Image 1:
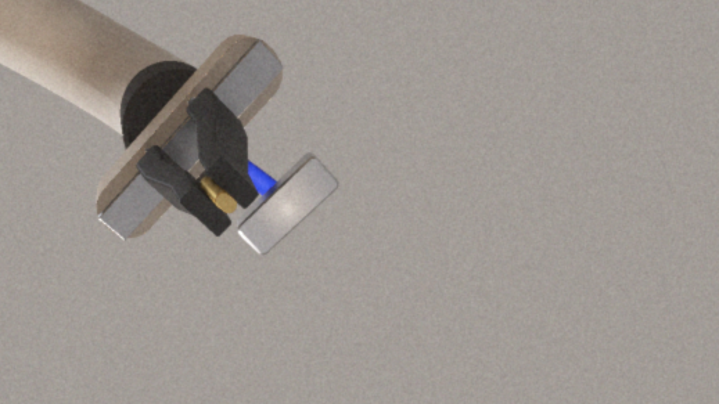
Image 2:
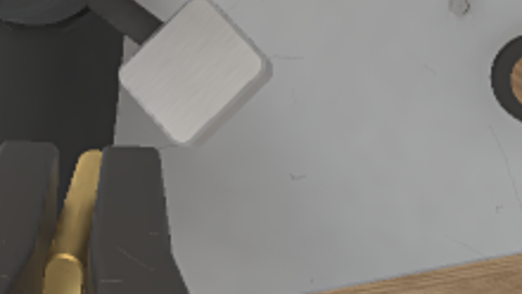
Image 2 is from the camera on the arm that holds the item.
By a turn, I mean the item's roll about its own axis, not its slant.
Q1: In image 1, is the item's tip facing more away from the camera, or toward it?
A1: Toward
